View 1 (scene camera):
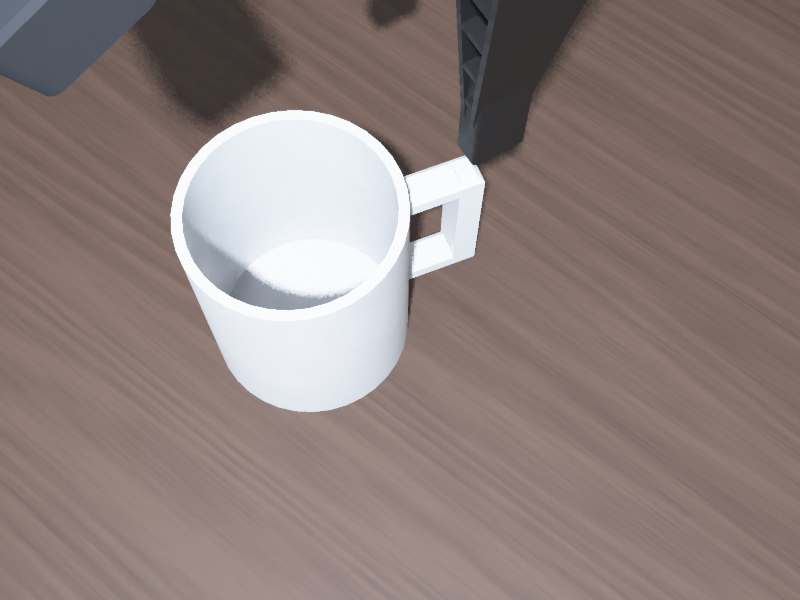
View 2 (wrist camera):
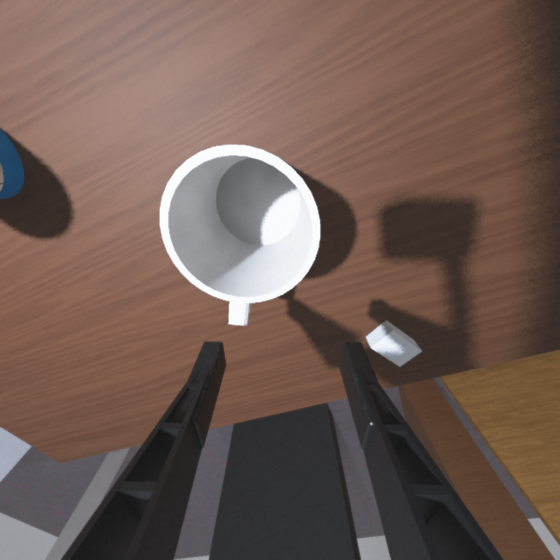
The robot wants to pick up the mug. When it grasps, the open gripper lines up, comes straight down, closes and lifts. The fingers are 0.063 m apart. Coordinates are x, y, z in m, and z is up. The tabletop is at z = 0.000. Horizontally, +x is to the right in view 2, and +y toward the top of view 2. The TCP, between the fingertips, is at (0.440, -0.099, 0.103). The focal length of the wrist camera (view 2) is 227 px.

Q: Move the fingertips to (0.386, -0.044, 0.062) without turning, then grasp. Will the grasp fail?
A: No.
